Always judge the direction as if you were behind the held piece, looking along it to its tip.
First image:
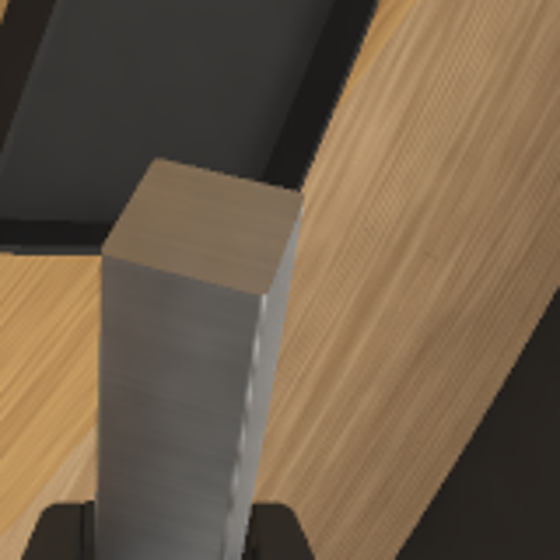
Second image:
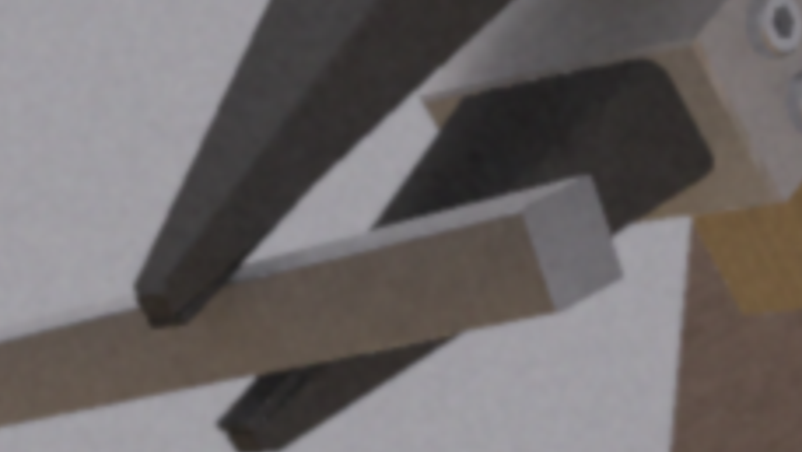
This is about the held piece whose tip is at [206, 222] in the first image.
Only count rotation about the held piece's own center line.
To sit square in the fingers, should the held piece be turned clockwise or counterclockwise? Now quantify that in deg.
19° clockwise
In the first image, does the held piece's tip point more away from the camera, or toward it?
Toward
